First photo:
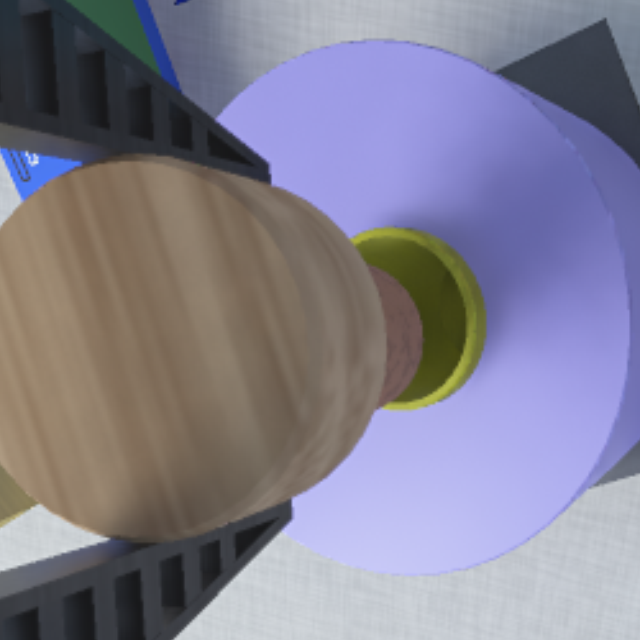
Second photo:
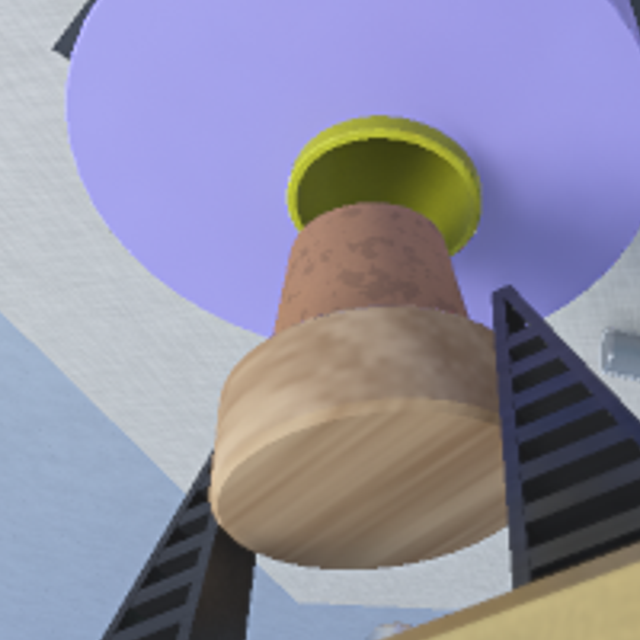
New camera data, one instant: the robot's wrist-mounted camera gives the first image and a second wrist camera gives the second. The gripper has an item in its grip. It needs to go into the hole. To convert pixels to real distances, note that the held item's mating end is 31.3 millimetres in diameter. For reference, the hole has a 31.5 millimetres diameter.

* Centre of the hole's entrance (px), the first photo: [391, 320]
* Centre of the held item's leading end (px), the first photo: [350, 338]
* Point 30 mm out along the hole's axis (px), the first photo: [255, 339]
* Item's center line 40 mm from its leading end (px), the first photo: [137, 349]
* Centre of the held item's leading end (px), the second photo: [368, 257]
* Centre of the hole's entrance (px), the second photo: [384, 207]
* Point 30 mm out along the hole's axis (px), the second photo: [367, 345]
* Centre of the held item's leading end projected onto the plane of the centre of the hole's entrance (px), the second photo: [374, 212]
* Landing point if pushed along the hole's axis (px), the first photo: [392, 331]
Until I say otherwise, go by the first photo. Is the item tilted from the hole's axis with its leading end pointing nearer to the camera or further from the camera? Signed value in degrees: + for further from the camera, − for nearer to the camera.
8
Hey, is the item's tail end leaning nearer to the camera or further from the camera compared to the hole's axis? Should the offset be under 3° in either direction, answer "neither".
Nearer
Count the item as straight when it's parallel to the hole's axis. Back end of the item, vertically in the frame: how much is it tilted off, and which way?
4°, up
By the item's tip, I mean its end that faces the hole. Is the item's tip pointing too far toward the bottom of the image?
Yes
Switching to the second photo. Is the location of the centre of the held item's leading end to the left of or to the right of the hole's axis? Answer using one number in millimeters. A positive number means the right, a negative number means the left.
-1.6
